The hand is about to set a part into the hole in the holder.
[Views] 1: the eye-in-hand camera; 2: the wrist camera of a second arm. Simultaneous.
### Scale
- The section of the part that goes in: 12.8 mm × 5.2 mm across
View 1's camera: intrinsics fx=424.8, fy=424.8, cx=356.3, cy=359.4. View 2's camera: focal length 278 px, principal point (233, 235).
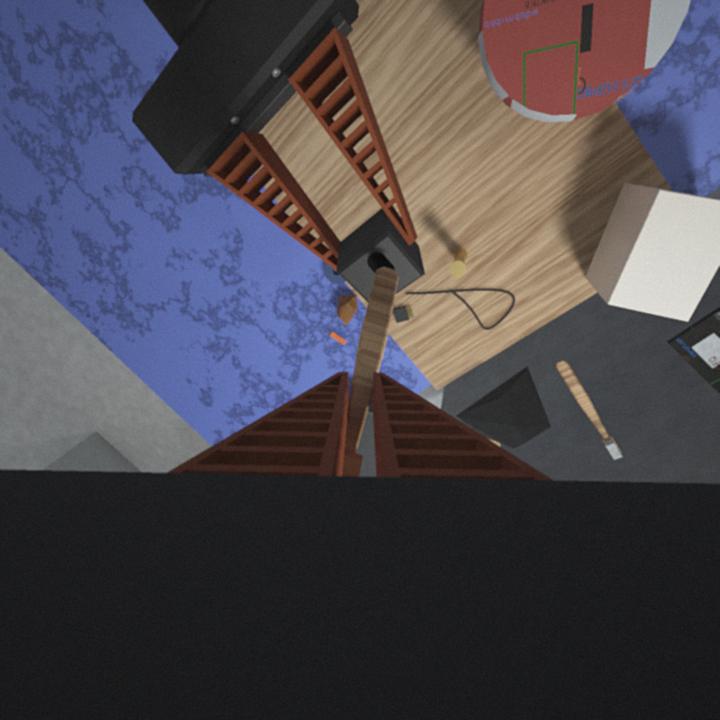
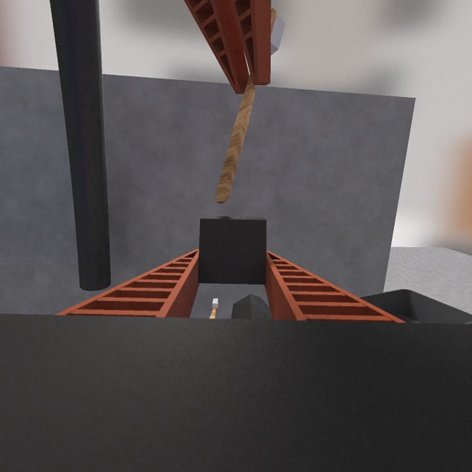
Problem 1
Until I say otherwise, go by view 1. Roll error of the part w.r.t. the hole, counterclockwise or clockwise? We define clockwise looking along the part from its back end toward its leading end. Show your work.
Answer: Across its leading end, its midline runs from (381, 268) to (394, 272)
Matched to the hole, that would run from (383, 265) to (392, 275)
So it's rolled about 33° counterclockwise
Answer: counterclockwise

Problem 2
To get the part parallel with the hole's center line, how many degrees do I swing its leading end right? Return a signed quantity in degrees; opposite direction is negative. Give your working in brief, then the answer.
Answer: Leading end at (388, 270)
50 mm back along its center line: (373, 335)
If it were straight, that would be at (392, 324)
The difference has a component of 19.7 px left
At about 2.17 px/mm, that's 19.7 / 2.17 = 9.1 mm
Its back end leans asin(9.1 / 50) = 10° that way, so its leading end points right
Answer: -10

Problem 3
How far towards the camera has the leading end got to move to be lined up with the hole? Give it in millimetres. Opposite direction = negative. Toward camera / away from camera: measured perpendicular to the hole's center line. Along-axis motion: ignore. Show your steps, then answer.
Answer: View 1: leading end at (388, 270), hole at (381, 265)
View 2: leading end at (220, 202), hole at (227, 220)
Let g be the gap along the axis, d the offset away from view 1's camera, and s the offset to the right in view 1
s ≈ 3.8 mm
In view 1 it looks 2.7 mm out along the axis: 0.48 g + 0.88 d - 0.01 s = 2.7
In view 2 it looks 11.0 mm out along the axis: 0.98 g - 0.16 d - 0.11 s = 11.0
Solving: g = 11.2 mm, d = -3.0 mm
Answer: -3.0

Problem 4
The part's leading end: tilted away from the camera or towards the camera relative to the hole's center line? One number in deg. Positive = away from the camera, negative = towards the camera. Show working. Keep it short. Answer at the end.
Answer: Leading end at (388, 270)
50 mm back along its center line: (373, 335)
If it were straight, that would be at (392, 324)
The difference has a component of 10.6 px away from the camera
At about 1.73 px/mm, that's 10.6 / 1.73 = 6.1 mm
Its back end leans asin(6.1 / 50) = 7° that way, so its leading end points towards the camera
Answer: -7

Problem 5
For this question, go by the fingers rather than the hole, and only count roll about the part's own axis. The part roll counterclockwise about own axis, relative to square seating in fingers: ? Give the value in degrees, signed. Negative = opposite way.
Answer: -15

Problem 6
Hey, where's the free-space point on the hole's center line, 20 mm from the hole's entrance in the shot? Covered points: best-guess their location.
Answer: (382, 284)

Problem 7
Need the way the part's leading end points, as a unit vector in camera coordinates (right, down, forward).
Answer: [0.18, -0.74, 0.64]

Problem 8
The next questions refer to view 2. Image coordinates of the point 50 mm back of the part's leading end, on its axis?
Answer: (239, 129)

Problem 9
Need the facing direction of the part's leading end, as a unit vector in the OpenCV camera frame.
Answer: [-0.24, 0.96, -0.13]

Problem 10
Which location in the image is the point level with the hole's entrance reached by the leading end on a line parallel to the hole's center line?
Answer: (220, 220)

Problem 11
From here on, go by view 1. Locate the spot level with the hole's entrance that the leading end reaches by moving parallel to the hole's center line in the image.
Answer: (387, 260)

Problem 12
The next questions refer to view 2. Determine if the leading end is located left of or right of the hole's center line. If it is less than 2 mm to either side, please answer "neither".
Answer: left

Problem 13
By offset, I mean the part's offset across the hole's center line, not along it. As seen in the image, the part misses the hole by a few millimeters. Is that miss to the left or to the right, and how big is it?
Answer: To the left, 4.8 mm
